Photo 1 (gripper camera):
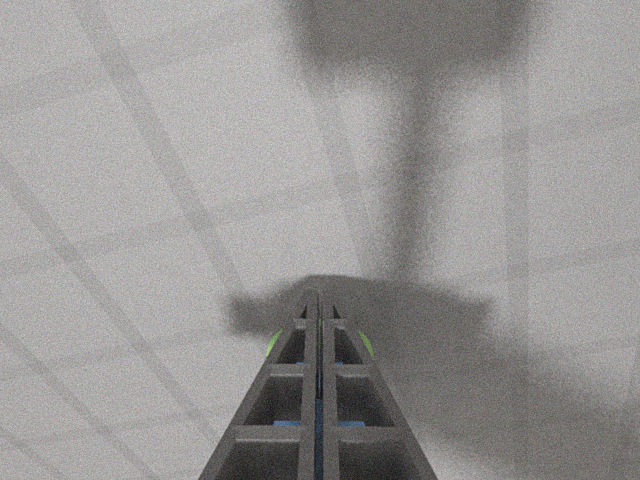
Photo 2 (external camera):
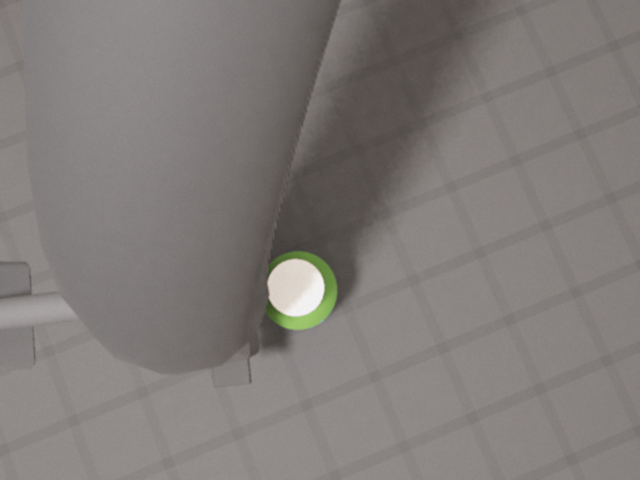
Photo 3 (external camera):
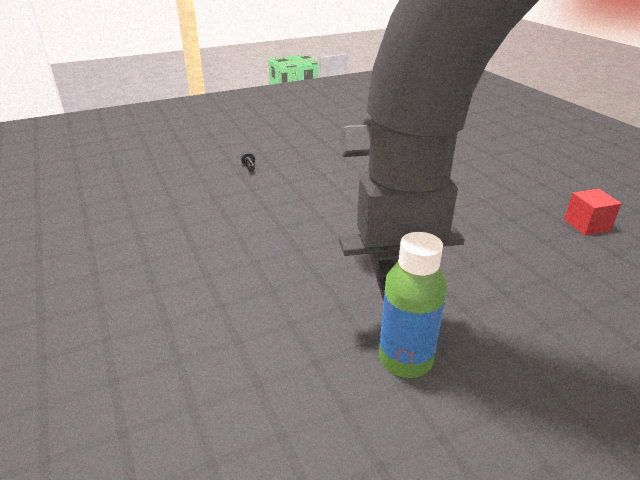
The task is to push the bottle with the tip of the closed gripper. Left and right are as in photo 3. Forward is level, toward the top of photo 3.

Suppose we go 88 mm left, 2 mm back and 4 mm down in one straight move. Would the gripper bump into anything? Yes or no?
No
